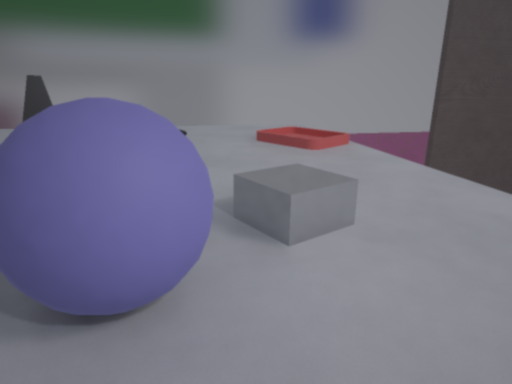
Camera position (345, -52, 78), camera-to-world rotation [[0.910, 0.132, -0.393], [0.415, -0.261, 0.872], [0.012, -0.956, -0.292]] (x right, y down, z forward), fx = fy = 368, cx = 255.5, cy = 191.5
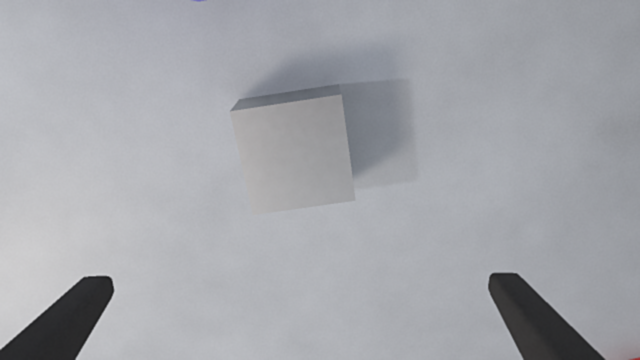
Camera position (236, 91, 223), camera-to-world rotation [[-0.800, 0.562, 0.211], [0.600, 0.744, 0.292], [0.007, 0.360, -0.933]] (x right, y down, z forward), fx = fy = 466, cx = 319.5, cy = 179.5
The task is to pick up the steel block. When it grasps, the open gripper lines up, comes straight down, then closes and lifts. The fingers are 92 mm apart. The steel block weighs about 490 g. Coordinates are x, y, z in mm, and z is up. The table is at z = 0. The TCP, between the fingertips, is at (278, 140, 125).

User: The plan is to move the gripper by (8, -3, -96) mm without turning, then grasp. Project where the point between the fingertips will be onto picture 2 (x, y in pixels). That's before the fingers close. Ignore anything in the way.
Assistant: (289, 164)

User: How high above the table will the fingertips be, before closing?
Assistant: 29 mm

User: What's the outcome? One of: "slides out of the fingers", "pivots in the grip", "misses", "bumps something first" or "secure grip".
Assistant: misses
